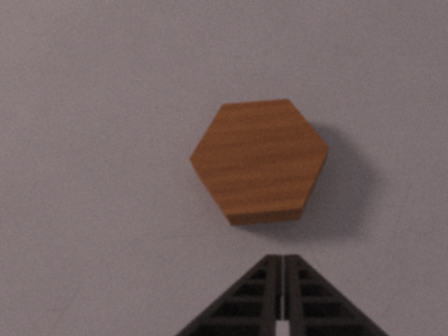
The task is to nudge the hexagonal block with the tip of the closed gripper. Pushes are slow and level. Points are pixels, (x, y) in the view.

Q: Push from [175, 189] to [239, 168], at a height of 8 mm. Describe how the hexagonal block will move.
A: It slides along with almost no turn.
